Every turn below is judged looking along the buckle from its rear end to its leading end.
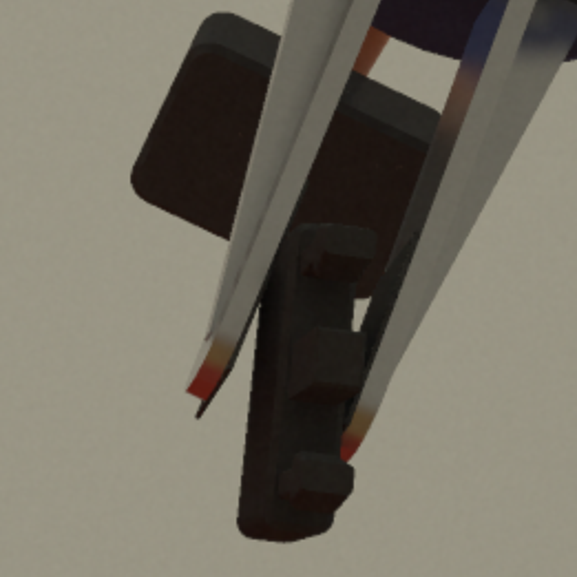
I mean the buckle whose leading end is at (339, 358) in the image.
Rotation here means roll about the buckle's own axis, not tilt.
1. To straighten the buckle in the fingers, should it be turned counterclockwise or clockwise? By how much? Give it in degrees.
counterclockwise, 18 degrees
